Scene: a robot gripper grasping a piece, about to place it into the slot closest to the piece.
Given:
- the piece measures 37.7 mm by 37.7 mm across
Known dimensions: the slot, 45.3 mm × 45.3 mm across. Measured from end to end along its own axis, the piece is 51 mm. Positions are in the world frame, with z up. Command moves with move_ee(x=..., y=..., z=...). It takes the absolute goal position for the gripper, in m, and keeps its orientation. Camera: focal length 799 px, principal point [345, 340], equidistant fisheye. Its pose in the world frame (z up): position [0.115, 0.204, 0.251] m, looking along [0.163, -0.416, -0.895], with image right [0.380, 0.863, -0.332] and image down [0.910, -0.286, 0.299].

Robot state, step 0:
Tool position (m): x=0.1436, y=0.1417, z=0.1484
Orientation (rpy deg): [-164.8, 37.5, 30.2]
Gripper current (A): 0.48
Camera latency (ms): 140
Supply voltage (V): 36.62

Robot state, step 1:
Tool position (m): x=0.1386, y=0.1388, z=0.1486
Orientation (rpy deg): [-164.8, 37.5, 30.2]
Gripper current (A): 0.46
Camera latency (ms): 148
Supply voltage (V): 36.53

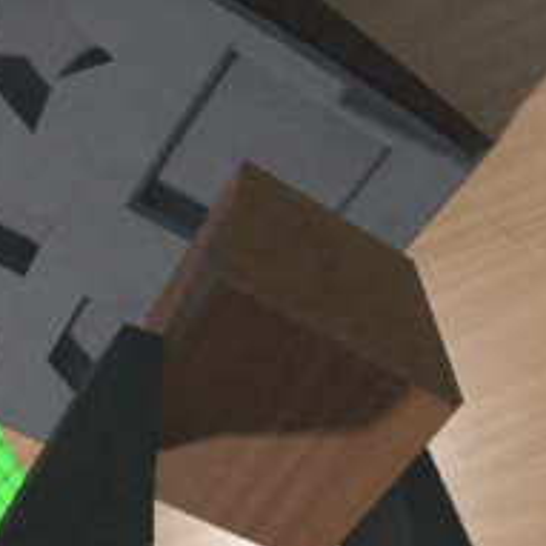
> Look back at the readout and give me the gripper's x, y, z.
x=0.1386, y=0.1388, z=0.1486
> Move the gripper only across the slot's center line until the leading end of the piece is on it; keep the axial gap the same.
move_ee(x=0.1364, y=0.1382, z=0.1499)
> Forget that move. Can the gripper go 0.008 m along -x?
move_ee(x=0.1306, y=0.1388, z=0.1486)
